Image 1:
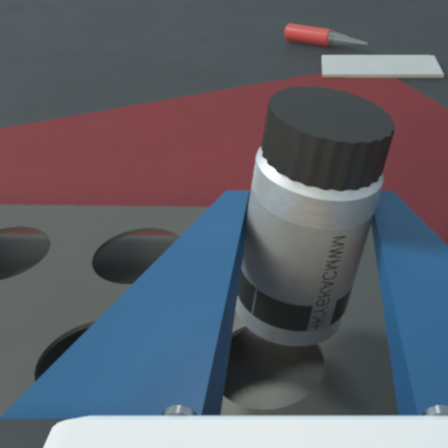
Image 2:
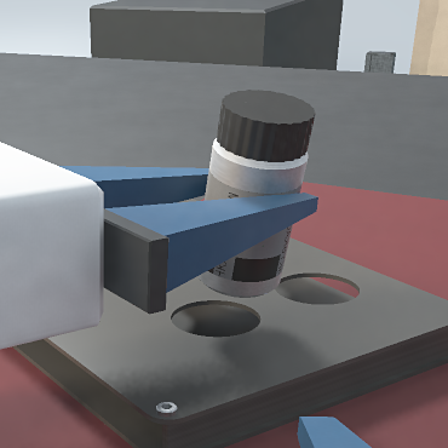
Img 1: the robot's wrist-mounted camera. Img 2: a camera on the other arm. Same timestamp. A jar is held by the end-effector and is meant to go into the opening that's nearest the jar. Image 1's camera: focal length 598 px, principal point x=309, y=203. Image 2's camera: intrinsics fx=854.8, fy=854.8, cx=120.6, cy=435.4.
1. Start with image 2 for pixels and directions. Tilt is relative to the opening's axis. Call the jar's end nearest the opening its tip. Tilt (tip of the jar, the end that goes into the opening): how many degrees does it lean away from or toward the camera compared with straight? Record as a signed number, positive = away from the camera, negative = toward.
8.0°

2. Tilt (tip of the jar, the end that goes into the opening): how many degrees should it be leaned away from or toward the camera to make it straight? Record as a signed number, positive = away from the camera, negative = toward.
-8.0°

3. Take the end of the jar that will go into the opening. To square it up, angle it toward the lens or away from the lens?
Toward the lens

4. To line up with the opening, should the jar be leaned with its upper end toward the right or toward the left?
Its upper end should be leaned toward the left.

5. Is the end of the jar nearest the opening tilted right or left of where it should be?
left

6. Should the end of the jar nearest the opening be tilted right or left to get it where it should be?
right

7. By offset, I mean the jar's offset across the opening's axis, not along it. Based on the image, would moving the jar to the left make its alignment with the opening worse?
No

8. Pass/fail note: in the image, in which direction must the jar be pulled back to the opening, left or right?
Left

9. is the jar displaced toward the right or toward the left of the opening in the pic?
toward the right

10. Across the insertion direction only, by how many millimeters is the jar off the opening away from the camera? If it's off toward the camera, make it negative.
-2.4 mm

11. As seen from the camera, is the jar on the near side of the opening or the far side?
near
